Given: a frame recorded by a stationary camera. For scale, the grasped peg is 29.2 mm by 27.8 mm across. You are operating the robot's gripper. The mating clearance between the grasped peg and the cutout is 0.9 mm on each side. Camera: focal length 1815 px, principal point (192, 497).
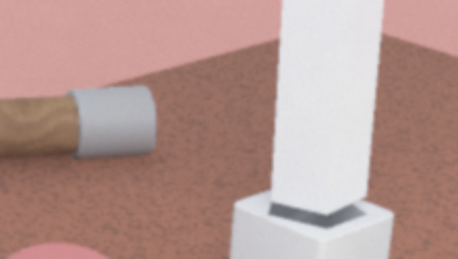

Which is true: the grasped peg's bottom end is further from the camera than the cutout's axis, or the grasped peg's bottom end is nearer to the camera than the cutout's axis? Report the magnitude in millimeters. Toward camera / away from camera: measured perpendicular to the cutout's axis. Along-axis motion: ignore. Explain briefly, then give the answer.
Leading end at (315, 191), cutout at (314, 208)
Gap along the axis ≈ 4.3 mm
Pushed straight in, it lands at (313, 205)
Its miss has a component of 3.1 px further from the camera
Scale that way ≈ 1.22 px/mm
Offset = 3.1 / 1.22 = 2.5 mm
=> 2.5 mm further
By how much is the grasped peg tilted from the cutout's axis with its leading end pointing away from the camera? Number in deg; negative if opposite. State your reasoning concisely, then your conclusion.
If it were straight, the grasped peg would be seen about 69° from end-on
It's seen about 65° from end-on
Its top leans 69 - 65 = 4° nearer to the camera, so its leading end points further from the camera
=> 4
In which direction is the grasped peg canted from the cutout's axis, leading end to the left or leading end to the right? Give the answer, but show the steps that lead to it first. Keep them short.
Leading end at (315, 191)
50 mm back along its center line: (326, 32)
If it were straight, that would be at (332, 28)
The difference has a component of 5.4 px to the left
At about 3.48 px/mm, that's 5.4 / 3.48 = 1.6 mm
Its top leans asin(1.6 / 50) = 2° that way, so its leading end points to the right
=> right
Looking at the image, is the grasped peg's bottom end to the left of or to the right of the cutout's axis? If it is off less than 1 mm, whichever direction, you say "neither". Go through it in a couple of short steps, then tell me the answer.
Leading end at (315, 191), cutout at (314, 208)
Gap along the axis ≈ 4.3 mm
Pushed straight in, it lands at (313, 205)
Its miss has a component of 0.8 px to the left
Scale that way ≈ 3.3 px/mm
Offset = 0.8 / 3.3 = 0.2 mm
=> neither
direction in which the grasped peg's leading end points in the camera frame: [-0.03, 0.82, 0.57]
